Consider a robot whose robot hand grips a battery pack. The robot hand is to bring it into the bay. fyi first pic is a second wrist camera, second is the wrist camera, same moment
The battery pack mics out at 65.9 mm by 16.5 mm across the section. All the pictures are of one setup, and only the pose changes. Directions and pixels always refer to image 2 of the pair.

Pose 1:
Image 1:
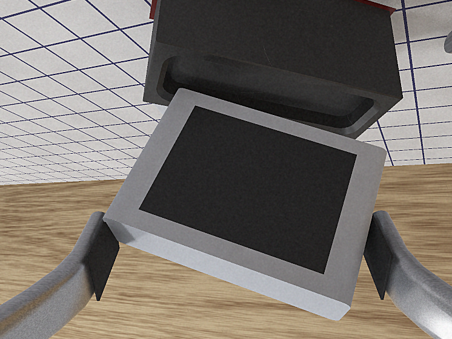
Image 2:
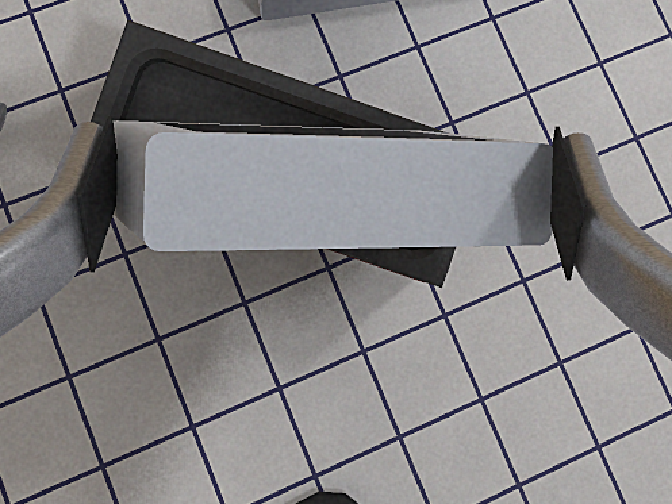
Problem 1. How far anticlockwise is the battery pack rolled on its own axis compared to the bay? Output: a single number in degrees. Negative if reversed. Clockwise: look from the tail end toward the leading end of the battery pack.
18
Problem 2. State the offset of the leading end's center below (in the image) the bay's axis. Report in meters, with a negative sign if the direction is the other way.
0.0034
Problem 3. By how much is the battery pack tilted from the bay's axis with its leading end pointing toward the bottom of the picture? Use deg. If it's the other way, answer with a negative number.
-6
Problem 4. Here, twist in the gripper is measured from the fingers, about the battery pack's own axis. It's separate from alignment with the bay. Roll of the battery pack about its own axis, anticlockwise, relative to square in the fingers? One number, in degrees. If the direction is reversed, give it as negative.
-1
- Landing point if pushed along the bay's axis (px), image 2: (278, 170)
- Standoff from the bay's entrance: 0.0146 m

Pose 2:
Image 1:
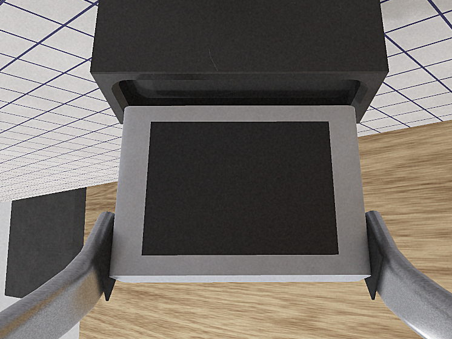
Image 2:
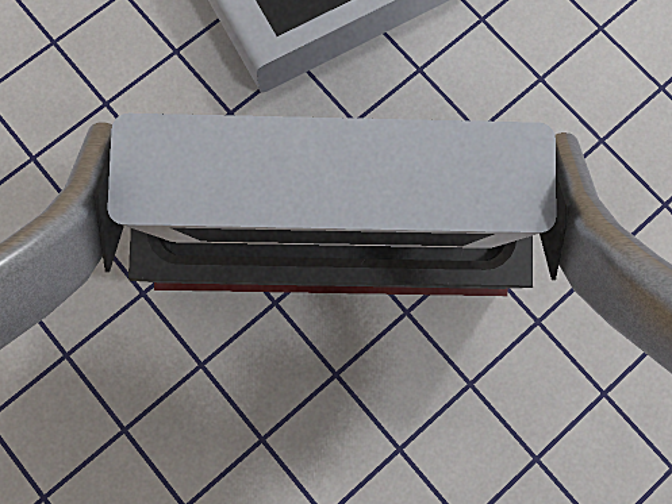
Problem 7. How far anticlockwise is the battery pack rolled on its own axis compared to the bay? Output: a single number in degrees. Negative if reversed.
0
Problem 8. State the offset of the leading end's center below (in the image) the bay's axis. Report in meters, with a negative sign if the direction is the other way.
0.0000
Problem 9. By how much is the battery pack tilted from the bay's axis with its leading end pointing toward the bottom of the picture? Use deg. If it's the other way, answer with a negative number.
0
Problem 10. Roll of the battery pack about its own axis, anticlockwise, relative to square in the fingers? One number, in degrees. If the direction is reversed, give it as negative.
0
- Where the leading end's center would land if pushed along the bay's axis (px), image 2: (333, 205)
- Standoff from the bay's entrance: 0.0058 m
